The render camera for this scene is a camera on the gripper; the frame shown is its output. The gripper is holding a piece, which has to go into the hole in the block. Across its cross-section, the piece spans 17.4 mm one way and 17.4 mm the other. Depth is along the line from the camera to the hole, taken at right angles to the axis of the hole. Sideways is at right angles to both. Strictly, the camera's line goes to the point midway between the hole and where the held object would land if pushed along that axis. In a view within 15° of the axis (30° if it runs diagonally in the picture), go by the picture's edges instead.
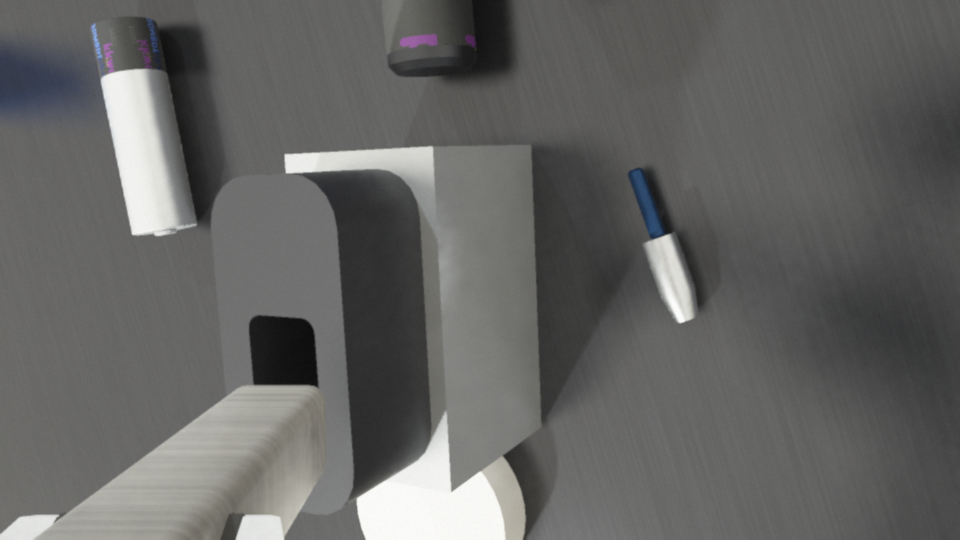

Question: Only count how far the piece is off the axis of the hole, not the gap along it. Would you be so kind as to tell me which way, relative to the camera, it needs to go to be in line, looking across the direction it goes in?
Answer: Away from the camera

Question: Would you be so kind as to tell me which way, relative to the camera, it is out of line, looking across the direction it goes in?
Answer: Toward the camera

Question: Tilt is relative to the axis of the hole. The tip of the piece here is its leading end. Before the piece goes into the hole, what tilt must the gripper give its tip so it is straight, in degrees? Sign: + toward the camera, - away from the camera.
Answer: +29°

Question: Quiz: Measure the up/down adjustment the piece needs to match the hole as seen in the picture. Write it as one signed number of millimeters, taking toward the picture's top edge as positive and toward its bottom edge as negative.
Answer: +13 mm

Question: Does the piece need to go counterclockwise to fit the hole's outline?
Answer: Yes

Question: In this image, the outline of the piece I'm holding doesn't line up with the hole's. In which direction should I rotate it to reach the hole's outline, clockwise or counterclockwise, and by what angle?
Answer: Counterclockwise, 2°.
